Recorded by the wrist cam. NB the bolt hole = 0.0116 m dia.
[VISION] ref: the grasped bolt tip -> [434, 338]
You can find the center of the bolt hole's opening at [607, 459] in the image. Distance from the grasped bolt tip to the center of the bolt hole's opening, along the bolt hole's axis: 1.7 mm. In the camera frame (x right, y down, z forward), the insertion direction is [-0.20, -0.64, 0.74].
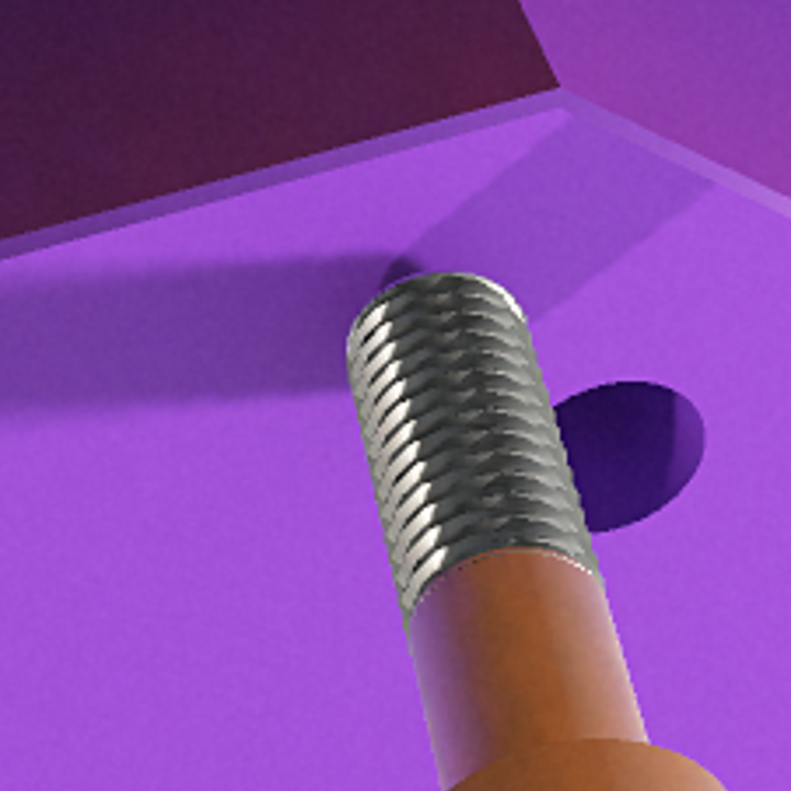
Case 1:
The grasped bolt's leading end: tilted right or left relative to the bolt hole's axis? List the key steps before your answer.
Leading end at [434, 338]
30 mm back along its center line: [537, 738]
If it were straight, that would be at [595, 748]
The difference has a component of 48.9 px left
At about 21.63 px/mm, that's 48.9 / 21.63 = 2.3 mm
Its back end leans asin(2.3 / 30) = 4° that way, so its leading end points right
So: right
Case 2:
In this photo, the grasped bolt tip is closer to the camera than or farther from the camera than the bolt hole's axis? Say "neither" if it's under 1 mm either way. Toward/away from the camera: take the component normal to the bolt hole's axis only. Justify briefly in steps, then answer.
Leading end at [434, 338], bolt hole at [607, 459]
Gap along the axis ≈ 1.7 mm
Pushed straight in, it lands at [426, 318]
Its miss has a component of 199.0 px closer to the camera
Scale that way ≈ 12.94 px/mm
Offset = 199.0 / 12.94 = 15.4 mm
So: closer
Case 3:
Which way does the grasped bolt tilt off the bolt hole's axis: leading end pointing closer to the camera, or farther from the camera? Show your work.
If it were straight, the grasped bolt would be seen about 43° from end-on
It's seen about 39° from end-on
Its back end leans 43 - 39 = 4° closer to the camera, so its leading end points farther from the camera
So: farther
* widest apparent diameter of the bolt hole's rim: 204 px
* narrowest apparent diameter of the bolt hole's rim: 141 px
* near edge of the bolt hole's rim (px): [580, 391]
